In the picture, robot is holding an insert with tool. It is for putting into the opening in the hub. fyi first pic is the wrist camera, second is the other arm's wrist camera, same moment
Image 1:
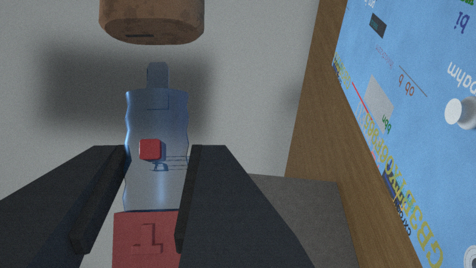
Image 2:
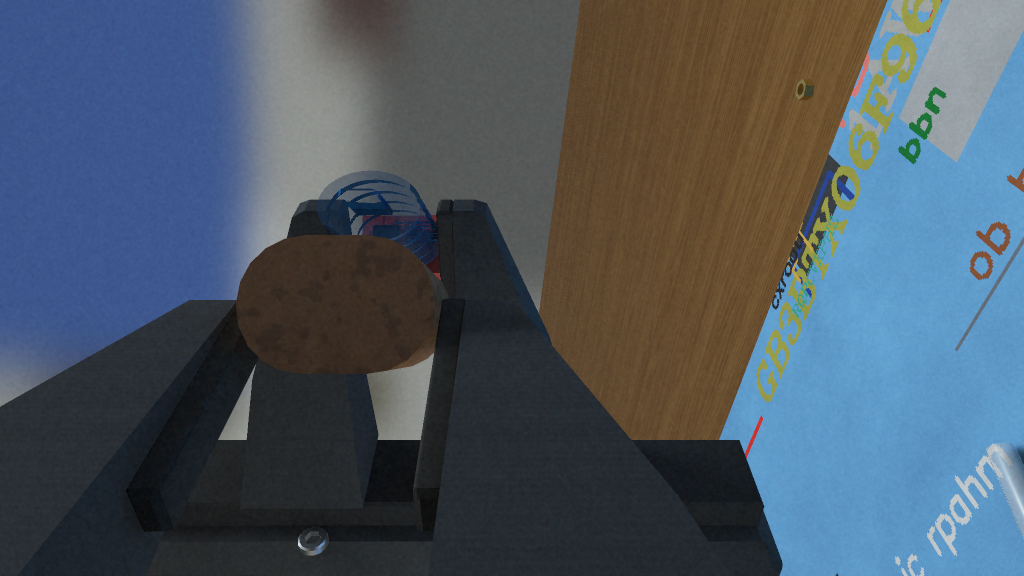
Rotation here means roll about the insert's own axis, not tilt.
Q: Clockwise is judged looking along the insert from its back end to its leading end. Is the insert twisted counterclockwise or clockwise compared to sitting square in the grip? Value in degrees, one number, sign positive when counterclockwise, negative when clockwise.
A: 0.0
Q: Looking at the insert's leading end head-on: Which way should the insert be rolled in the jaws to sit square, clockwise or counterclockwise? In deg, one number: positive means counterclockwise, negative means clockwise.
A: 0.0
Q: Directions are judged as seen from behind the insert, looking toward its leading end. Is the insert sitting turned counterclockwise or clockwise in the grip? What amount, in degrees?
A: 0.0 deg
